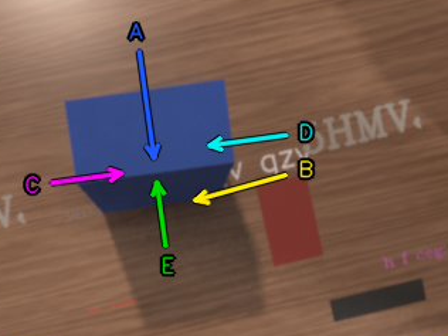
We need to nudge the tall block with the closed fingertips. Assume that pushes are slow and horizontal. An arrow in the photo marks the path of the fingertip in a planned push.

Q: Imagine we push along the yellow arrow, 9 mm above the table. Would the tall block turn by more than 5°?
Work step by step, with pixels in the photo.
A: The push goes from [285, 175] to [195, 200].
In the photo, it goes mostly left.
The center of mass is at [154, 156]. Projected to the push's height, it's at [156, 171].
The push's line passes below the center of mass.
Pushing left, below the center of mass, turns it clockwise.
Answer: Yes
